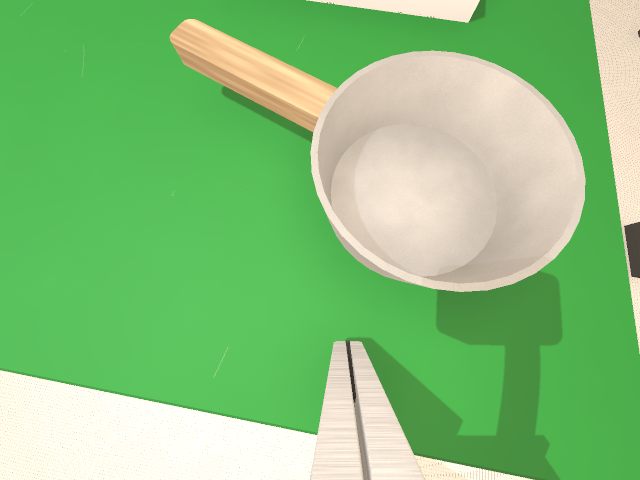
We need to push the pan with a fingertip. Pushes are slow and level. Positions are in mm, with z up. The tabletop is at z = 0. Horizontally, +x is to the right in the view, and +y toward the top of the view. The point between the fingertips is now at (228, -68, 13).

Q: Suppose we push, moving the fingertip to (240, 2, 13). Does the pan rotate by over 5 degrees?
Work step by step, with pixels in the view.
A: The push goes from (347, 344) to (363, 220).
In the view, it goes mostly up.
The center of mass is at (409, 177). Projected to the push's height, it's at (406, 181).
The push's line passes left of the center of mass.
Pushing up, left of the center of mass, turns it clockwise.
Answer: Yes

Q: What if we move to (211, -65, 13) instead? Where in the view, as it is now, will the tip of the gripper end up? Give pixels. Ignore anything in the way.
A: (315, 337)
